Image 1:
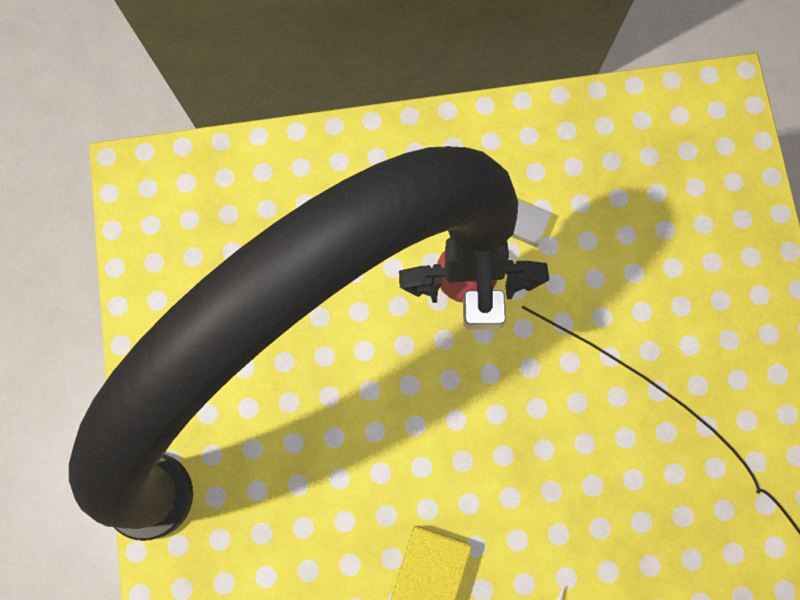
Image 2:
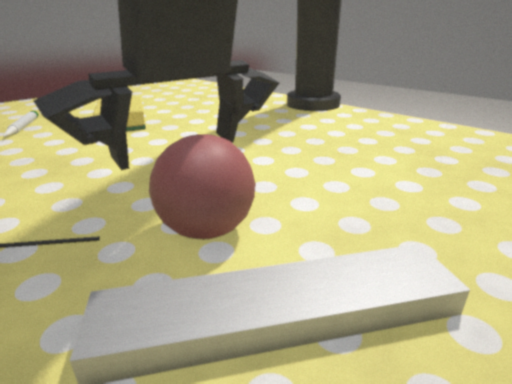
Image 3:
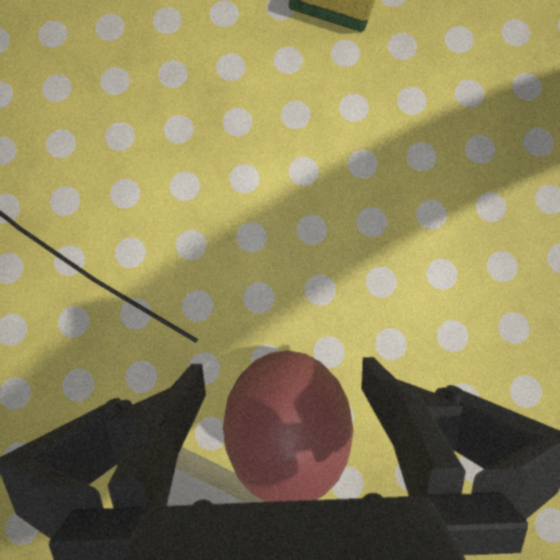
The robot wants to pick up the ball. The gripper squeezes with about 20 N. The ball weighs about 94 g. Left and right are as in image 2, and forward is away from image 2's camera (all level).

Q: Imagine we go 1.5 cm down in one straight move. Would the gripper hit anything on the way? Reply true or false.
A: false
